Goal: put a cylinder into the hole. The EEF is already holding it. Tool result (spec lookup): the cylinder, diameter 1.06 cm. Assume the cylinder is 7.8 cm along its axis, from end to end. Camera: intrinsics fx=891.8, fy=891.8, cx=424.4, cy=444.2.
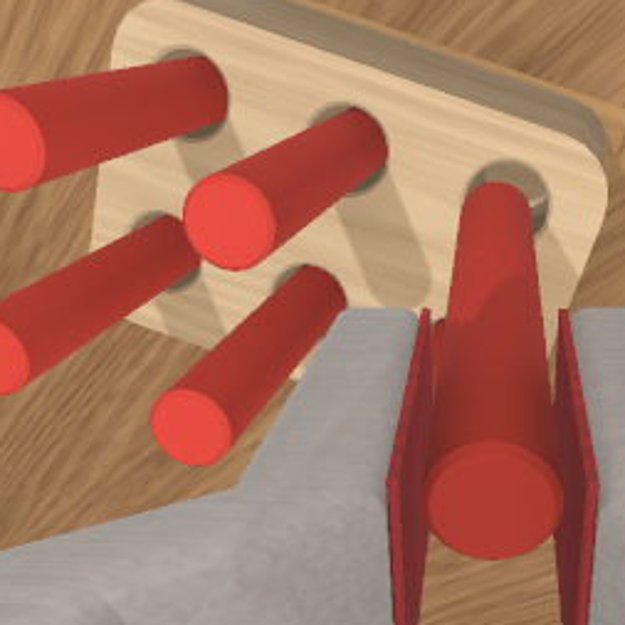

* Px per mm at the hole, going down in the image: 6.5
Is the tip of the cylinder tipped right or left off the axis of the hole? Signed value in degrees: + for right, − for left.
-6
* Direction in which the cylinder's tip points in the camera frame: [0.07, -0.50, 0.87]
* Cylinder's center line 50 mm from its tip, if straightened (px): [440, 329]
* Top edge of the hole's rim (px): [507, 162]
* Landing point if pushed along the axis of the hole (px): [500, 206]
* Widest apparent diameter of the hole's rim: 86 px
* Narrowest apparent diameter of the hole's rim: 84 px
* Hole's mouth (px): [505, 206]
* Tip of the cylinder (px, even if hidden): [495, 216]
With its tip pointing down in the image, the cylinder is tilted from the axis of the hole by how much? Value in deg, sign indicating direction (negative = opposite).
-3
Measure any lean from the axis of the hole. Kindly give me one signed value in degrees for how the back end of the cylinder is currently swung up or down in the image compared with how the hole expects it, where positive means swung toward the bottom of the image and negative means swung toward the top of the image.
+3°
